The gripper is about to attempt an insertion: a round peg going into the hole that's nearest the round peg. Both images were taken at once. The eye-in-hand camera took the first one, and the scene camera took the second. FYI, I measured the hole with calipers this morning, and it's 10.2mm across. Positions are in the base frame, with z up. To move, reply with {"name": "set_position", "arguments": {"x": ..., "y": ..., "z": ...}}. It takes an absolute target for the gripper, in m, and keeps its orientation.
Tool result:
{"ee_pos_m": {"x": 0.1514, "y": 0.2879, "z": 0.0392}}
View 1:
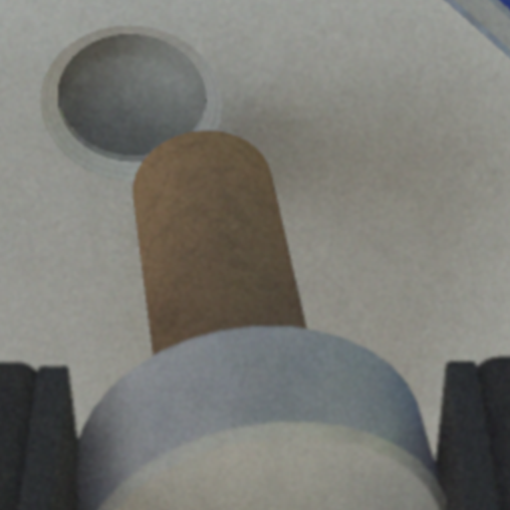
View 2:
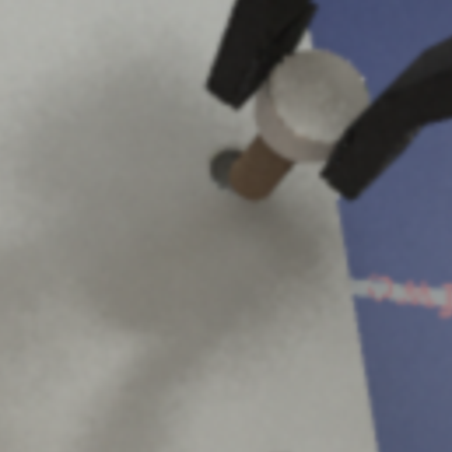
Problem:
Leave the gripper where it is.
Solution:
{"name": "set_position", "arguments": {"x": 0.1514, "y": 0.2879, "z": 0.0392}}
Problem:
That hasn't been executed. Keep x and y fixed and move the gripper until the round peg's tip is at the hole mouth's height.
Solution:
{"name": "set_position", "arguments": {"x": 0.1514, "y": 0.2879, "z": 0.0340}}
